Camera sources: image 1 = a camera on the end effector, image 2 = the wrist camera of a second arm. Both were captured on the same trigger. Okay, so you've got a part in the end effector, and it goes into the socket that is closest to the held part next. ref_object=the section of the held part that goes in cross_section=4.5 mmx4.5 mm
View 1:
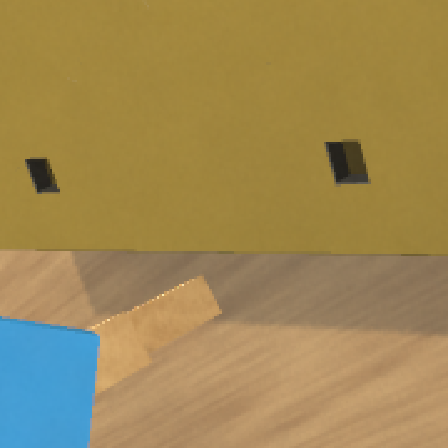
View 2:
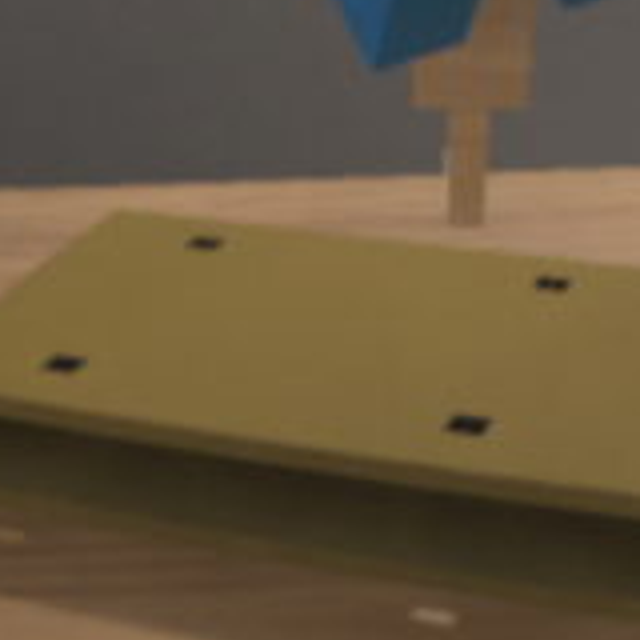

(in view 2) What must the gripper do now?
Swing the part's rear end 4° toward the camera, pivoting on its tip. Turn it 18° clockwise, as seen from its rear end. Move the part 1 mm right and 4 mm away from the camera. Then slide it straight in.
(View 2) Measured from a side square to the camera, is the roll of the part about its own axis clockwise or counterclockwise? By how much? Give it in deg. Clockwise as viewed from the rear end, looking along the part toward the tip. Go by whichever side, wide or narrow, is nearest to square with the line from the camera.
Can't tell exactly from this view: probably between 20° clockwise and 31° counterclockwise. I'd look again from closer, or from another side.
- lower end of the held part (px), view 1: [200, 298]
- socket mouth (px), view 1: [347, 163]
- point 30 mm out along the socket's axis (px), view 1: [185, 263]
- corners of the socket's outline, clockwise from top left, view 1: [325, 143], [358, 141], [368, 182], [336, 183]
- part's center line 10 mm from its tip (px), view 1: [135, 334]
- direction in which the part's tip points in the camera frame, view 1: [0.58, -0.43, 0.69]
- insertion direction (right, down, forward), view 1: [0.56, -0.49, 0.66]
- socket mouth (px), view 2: [467, 424]
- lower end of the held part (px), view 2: [464, 222]
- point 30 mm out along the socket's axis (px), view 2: [472, 209]
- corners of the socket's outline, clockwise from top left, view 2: [454, 413], [491, 418], [481, 436], [443, 430]
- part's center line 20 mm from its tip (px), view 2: [469, 61]
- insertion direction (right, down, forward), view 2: [0.02, 0.96, 0.29]
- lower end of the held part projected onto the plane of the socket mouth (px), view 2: [459, 439]
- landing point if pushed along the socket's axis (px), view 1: [356, 196]
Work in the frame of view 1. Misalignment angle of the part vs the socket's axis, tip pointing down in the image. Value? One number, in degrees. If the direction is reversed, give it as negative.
3
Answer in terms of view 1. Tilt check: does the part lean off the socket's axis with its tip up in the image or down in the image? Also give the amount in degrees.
down, 3°
